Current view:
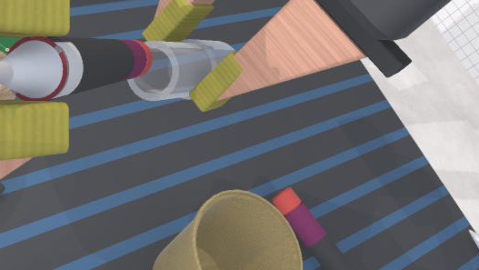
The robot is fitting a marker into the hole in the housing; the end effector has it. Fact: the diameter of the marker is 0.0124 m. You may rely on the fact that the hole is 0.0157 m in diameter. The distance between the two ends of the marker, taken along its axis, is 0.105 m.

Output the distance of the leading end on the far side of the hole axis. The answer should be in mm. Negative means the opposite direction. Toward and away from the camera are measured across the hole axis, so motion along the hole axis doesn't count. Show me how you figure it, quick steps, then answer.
Leading end at (134, 58), hole at (151, 70)
Gap along the axis ≈ 6.4 mm
Pushed straight in, it lands at (144, 58)
Its miss has a component of 7.3 px farther from the camera
Scale that way ≈ 2.55 px/mm
Offset = 7.3 / 2.55 = 2.9 mm
Answer: 2.9

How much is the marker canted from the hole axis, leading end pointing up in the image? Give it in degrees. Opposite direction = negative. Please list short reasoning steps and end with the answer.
Leading end at (134, 58)
50 mm back along its center line: (92, 63)
If it were straight, that would be at (36, 58)
The difference has a component of 5.9 px down in the image
At about 3.96 px/mm, that's 5.9 / 3.96 = 1.5 mm
Its back end leans asin(1.5 / 50) = 2° that way, so its leading end points up in the image
Answer: 2

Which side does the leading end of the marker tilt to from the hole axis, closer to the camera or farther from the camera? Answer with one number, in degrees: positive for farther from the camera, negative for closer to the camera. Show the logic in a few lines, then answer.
If it were straight, the marker would be seen about 30° from end-on
It's seen about 12° from end-on
Its back end leans 30 - 12 = 18° closer to the camera, so its leading end points farther from the camera
Answer: 18
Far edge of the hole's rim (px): (132, 71)
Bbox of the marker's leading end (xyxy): [119, 43, 150, 74]
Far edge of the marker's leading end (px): (119, 59)
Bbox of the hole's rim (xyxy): [132, 48, 172, 93]
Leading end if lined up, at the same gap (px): (142, 71)
